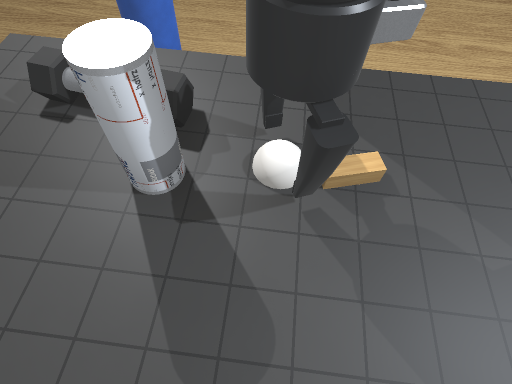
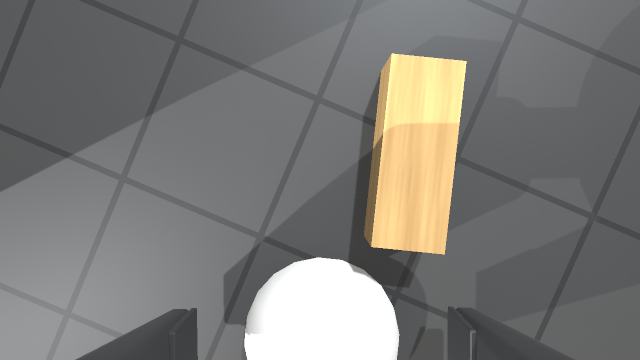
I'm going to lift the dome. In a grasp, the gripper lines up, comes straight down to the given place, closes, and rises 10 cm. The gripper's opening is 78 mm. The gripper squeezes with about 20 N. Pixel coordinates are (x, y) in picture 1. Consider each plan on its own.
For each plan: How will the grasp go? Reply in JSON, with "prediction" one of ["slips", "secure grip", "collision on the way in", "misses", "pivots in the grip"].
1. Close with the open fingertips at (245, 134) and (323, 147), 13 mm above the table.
{"prediction": "slips"}
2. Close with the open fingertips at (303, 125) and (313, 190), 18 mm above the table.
{"prediction": "slips"}
